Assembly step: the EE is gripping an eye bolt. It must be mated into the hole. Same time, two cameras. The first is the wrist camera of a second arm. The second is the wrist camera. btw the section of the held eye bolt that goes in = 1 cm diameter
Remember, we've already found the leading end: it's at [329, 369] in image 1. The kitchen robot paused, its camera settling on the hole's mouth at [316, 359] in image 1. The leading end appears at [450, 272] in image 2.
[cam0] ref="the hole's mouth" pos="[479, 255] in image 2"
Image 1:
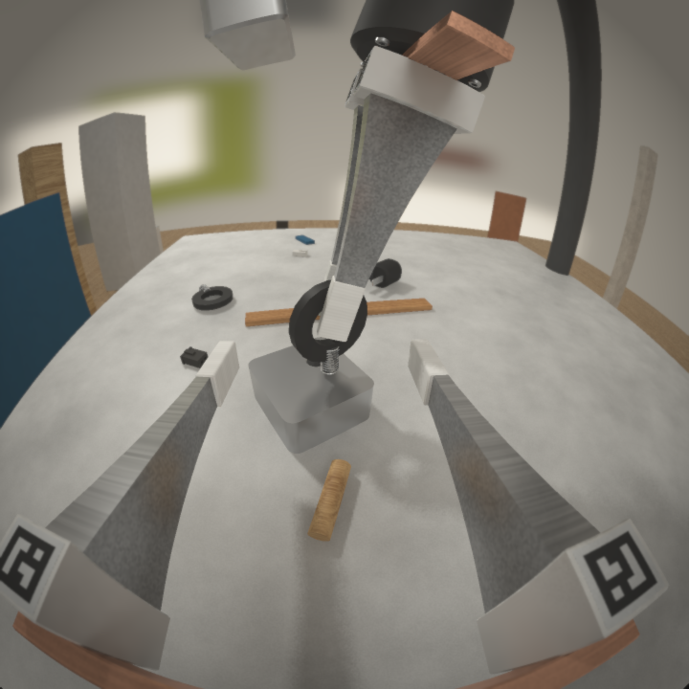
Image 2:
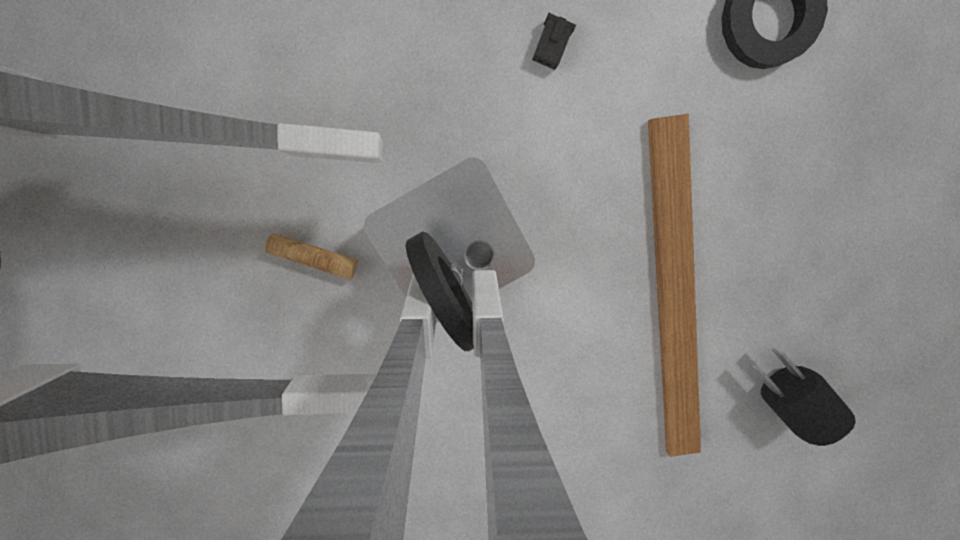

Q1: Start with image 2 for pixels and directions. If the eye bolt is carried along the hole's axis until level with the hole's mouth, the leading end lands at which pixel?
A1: [451, 271]

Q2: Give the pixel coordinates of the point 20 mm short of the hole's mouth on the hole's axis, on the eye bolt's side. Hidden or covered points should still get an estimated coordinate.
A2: [481, 263]

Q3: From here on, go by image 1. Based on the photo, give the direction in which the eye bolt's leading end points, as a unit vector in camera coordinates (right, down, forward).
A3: [-0.03, 0.83, 0.55]

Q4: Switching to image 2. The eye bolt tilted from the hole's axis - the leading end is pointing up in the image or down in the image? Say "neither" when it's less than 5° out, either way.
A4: neither

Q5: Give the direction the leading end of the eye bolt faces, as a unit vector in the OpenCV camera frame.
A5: [-0.03, -0.18, 0.98]

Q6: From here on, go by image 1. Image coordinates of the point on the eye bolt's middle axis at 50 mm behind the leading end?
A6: [330, 283]

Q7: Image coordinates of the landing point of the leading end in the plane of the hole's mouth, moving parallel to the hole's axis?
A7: [329, 372]

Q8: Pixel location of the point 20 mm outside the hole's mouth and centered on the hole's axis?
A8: [315, 330]

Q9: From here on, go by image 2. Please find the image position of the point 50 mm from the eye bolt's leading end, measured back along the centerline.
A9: [443, 308]

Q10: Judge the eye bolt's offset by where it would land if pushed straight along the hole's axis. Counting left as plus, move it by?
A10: -11.8 mm

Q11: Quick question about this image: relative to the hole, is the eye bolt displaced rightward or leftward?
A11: It's displaced leftward.

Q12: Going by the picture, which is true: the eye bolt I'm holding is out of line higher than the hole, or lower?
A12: lower
